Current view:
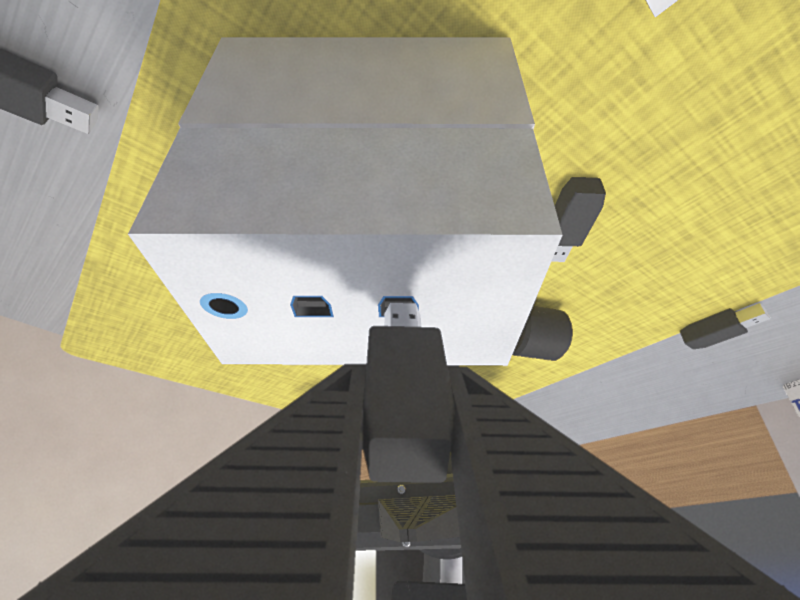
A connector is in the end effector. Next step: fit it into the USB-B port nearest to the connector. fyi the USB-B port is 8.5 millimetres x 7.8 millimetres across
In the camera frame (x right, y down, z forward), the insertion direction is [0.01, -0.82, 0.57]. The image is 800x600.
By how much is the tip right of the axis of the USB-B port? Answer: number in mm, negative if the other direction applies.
0.9
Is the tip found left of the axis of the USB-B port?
no
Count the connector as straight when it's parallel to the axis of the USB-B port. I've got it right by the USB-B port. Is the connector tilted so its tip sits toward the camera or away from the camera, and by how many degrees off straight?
Tip away from the camera, 25°
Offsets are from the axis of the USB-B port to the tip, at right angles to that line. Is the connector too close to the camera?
Yes.
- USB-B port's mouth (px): x=398, y=307
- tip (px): x=402, y=316
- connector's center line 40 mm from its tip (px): x=409, y=460
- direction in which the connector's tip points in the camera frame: [-0.02, -0.50, 0.87]
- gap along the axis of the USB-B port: 4.7 mm
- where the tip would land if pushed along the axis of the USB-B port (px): x=402, y=299
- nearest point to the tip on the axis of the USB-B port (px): x=398, y=323
